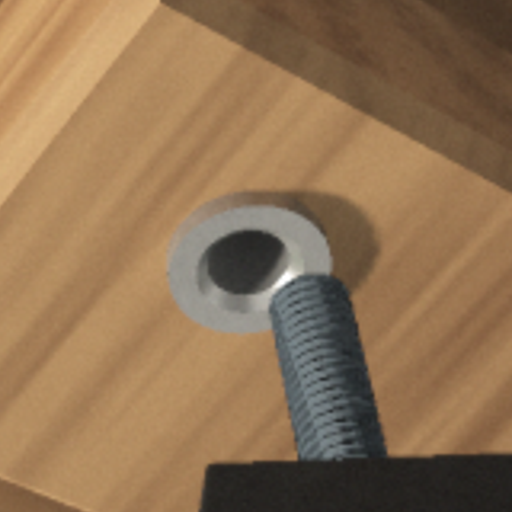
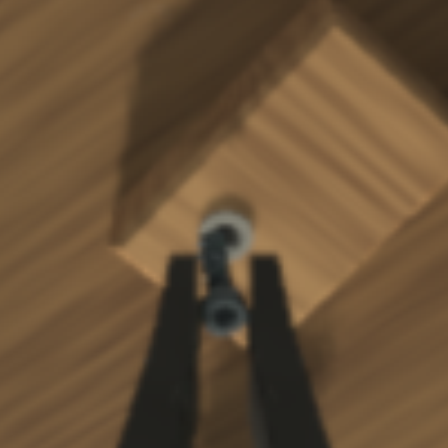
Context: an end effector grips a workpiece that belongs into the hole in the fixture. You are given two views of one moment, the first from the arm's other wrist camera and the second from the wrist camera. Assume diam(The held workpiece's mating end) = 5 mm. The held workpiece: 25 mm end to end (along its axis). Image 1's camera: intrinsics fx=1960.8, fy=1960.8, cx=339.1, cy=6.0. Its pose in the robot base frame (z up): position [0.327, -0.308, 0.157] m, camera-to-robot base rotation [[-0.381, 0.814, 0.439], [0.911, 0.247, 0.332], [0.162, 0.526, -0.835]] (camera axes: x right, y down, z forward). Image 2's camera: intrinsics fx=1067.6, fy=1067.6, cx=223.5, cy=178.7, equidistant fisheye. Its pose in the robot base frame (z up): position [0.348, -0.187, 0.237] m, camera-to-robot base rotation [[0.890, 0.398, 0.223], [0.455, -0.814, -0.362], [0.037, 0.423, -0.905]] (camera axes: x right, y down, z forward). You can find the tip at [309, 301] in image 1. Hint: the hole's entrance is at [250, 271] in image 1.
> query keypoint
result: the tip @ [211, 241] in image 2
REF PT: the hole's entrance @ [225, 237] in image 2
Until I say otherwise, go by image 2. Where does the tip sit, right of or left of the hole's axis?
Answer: left

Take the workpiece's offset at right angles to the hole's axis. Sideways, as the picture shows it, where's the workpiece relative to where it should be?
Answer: Too far left

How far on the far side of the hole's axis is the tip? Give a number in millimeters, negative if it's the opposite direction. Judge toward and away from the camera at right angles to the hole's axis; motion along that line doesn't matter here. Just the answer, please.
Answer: -3.1

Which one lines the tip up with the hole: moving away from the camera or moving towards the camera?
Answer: away

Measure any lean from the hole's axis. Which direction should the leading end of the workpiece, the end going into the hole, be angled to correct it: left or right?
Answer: right

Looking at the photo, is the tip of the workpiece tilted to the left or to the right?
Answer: To the left.

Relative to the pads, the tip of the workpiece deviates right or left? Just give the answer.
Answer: left

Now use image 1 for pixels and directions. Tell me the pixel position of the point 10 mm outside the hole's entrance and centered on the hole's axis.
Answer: [271, 380]

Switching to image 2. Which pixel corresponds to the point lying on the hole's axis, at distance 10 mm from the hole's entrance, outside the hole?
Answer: [227, 264]

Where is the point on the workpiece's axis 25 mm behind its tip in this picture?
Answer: [224, 316]

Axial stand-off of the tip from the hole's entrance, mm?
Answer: 7.0 mm

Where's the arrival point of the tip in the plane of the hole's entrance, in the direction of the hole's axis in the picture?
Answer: [210, 224]

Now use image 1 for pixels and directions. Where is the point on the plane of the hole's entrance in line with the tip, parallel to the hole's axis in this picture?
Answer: [292, 228]
